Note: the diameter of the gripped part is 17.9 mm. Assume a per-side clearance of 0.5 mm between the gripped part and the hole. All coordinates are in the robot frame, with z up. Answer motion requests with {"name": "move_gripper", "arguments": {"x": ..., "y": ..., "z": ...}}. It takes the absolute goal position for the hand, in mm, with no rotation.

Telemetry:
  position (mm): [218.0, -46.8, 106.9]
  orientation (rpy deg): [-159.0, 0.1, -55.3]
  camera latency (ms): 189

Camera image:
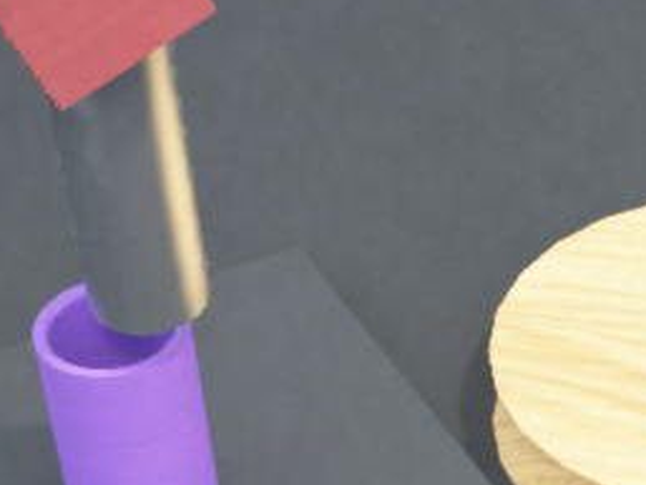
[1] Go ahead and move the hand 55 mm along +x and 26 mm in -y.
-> {"name": "move_gripper", "arguments": {"x": 273.0, "y": -72.8, "z": 106.9}}
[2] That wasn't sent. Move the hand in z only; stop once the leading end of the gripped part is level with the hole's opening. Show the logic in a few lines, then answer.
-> Now at [218.0, -46.8, 106.9]
Move by [0.0, 0.0, -8.6]
x: 218.0 + 0.0 = 218.0
y: -46.8 + 0.0 = -46.8
z: 106.9 - 8.6 = 98.3
=> {"name": "move_gripper", "arguments": {"x": 218.0, "y": -46.8, "z": 98.3}}
